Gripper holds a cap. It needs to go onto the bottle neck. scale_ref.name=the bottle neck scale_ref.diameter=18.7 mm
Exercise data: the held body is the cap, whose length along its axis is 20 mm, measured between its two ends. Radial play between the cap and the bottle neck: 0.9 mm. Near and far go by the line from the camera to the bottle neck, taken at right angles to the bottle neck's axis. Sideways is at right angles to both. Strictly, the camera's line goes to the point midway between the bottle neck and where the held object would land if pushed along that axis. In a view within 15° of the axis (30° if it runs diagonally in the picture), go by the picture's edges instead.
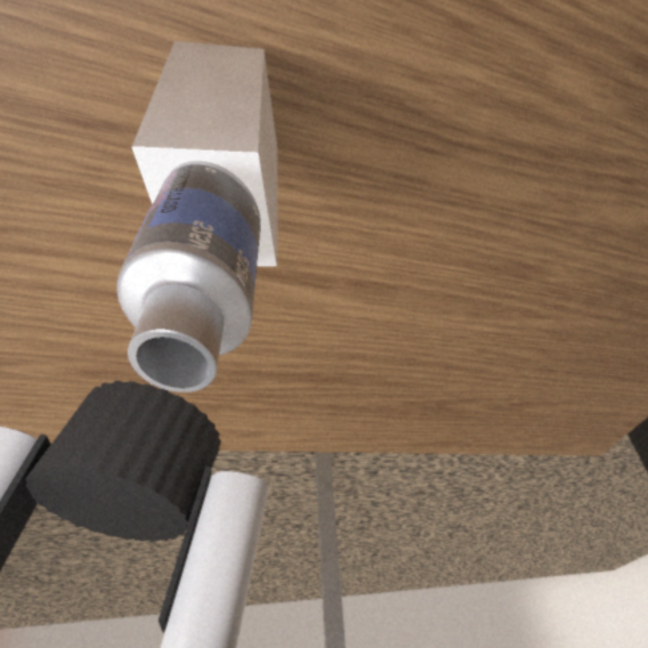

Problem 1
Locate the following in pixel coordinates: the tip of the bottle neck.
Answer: (173, 364)

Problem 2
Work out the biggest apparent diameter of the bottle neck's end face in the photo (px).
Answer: 92

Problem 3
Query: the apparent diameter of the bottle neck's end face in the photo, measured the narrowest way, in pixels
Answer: 58

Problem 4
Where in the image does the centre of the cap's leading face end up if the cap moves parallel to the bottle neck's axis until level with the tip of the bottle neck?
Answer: (174, 361)

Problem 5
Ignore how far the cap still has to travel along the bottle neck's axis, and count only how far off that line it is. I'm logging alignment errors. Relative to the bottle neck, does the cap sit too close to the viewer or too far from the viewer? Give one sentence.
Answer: It sits too close to the viewer.

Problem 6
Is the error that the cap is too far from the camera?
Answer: No

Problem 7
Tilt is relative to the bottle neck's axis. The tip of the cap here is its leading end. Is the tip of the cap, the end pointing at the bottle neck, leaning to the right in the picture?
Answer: Yes

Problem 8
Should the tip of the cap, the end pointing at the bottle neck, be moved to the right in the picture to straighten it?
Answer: No

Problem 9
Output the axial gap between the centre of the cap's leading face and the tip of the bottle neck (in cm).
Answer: 2.12

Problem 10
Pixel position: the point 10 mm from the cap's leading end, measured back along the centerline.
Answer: (136, 465)

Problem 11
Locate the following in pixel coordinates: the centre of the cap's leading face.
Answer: (157, 427)

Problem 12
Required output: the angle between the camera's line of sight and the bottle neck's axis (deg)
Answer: 42

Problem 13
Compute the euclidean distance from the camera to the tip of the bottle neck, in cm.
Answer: 11.4 cm
